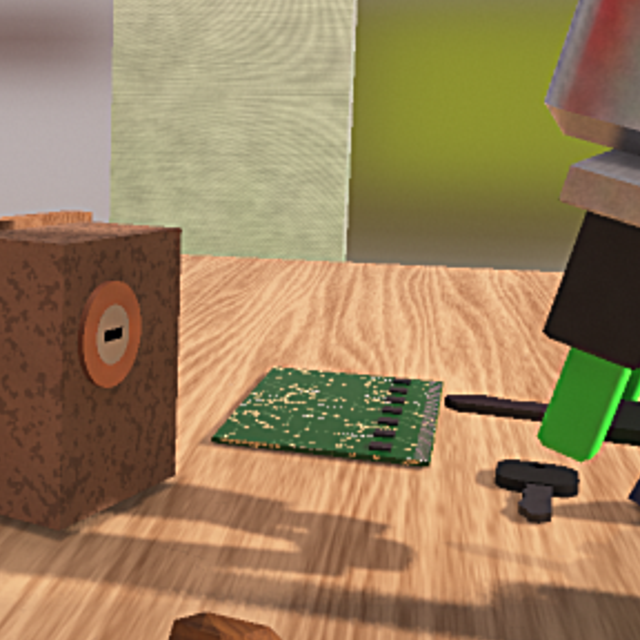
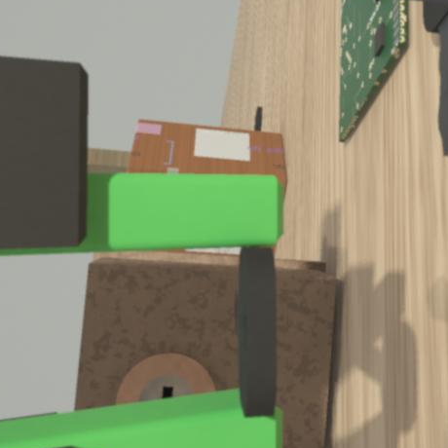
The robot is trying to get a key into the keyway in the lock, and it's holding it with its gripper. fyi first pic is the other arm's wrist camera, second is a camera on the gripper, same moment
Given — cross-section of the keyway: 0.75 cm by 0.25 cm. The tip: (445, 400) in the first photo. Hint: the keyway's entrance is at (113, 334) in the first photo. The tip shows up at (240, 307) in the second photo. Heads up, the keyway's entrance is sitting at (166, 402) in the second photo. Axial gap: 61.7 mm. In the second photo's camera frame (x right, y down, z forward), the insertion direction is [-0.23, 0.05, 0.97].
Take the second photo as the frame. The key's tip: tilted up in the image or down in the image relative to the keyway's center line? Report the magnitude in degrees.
Down, 3°

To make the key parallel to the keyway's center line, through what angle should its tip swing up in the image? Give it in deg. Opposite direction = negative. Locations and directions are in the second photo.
+3

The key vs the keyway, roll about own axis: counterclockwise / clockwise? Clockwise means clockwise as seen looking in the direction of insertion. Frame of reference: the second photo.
Counterclockwise

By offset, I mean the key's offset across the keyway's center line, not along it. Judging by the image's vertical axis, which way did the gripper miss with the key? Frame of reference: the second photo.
Up

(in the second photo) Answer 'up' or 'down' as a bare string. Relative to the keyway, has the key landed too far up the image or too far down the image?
up

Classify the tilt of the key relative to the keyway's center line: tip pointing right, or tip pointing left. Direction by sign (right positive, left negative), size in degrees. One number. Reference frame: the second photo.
+1

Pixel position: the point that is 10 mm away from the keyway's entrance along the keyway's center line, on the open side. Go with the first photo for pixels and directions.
(153, 340)

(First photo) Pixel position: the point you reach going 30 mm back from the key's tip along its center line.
(608, 419)

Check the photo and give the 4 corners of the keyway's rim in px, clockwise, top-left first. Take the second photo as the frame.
(162, 386), (173, 386), (170, 418), (159, 418)

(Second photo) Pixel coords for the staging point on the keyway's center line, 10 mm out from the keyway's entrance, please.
(165, 413)

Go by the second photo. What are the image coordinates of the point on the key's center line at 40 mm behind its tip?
(260, 334)

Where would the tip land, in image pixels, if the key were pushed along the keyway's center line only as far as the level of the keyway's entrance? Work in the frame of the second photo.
(222, 276)

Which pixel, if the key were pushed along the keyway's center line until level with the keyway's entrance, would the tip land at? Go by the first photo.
(181, 360)
